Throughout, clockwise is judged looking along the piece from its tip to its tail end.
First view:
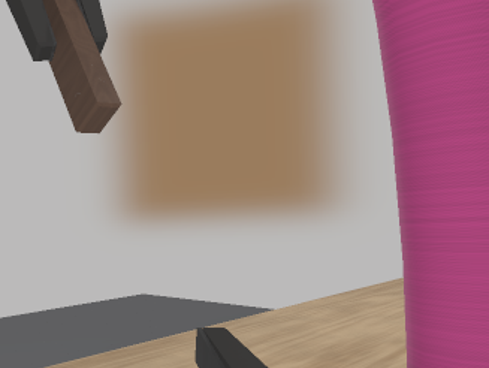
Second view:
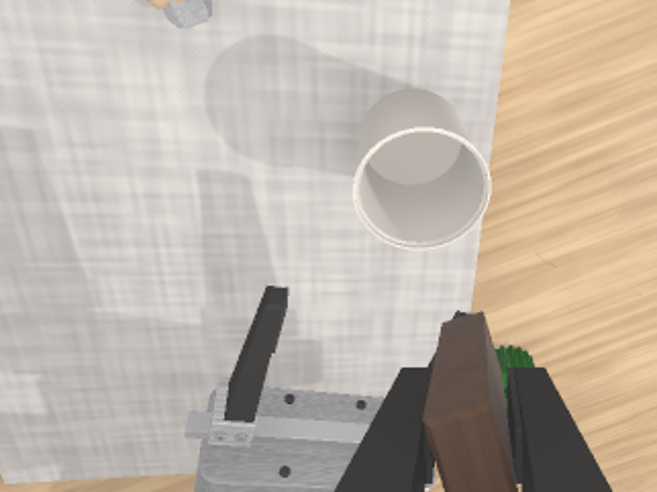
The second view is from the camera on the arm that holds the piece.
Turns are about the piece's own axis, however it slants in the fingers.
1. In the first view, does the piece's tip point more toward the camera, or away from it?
Toward
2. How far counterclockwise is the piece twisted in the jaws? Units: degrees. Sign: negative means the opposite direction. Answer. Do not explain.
-16
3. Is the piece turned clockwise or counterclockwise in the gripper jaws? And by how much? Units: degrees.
Clockwise, 16 degrees
